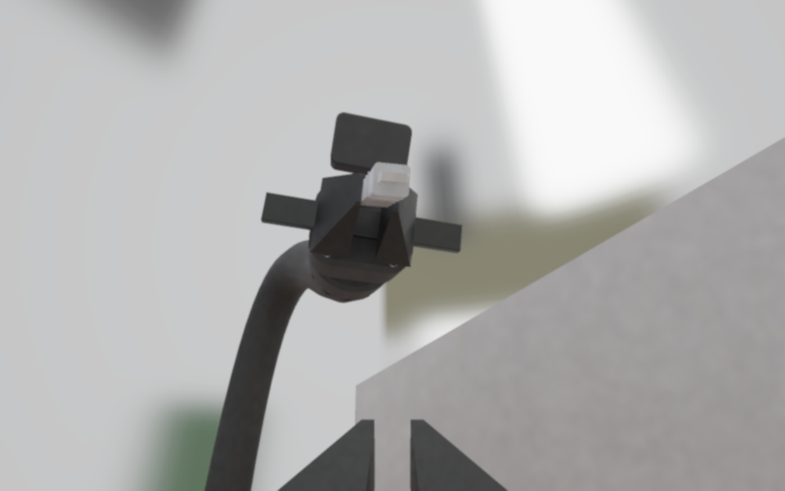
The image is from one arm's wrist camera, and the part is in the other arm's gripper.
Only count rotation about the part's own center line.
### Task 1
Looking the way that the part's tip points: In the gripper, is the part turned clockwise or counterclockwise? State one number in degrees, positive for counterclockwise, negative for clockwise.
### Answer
-4.8

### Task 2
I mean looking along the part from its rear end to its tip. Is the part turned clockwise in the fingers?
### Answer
yes

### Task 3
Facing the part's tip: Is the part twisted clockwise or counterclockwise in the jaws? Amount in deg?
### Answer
4.8° counterclockwise
